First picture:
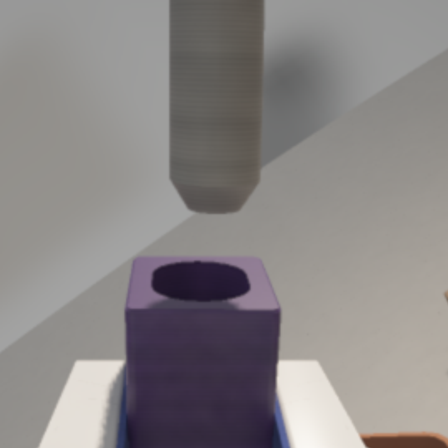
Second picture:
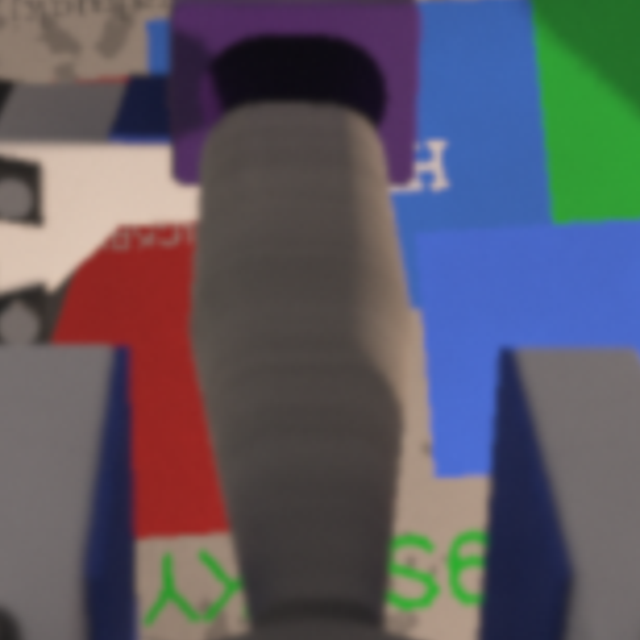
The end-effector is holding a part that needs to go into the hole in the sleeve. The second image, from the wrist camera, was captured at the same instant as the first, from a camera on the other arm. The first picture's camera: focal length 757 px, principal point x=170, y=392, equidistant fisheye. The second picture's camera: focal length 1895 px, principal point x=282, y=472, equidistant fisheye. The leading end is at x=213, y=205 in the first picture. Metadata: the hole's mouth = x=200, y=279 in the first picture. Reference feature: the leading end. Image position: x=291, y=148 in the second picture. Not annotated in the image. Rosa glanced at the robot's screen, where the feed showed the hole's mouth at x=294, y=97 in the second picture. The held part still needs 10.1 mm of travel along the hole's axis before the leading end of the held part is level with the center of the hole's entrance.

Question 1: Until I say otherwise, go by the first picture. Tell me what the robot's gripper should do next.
Move the part 1.6 mm to the left. Then push it straight in.

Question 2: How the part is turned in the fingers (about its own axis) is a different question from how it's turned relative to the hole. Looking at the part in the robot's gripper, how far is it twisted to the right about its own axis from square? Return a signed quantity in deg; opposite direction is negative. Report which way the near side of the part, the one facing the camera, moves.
-0.2
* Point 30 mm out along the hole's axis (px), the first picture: x=202, y=50
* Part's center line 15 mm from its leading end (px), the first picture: x=215, y=89
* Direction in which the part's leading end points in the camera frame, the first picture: [0.00, 0.90, 0.44]
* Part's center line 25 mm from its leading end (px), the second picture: x=297, y=257
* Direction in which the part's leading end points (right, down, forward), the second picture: [-0.01, -0.50, 0.87]
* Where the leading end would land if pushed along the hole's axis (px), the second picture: x=289, y=112
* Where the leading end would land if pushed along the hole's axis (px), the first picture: x=212, y=280
